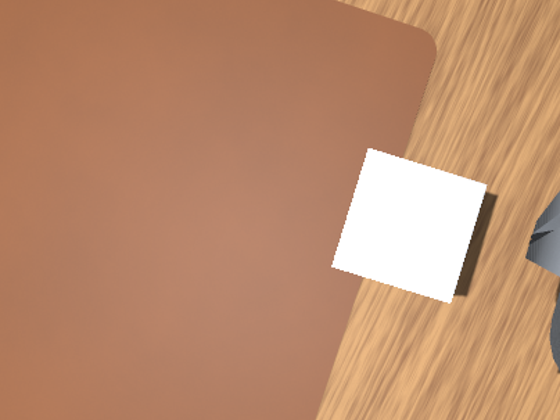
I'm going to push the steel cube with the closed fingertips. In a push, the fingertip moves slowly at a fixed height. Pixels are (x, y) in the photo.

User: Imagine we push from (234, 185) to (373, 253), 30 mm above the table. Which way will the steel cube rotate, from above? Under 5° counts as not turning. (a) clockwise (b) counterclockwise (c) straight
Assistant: b
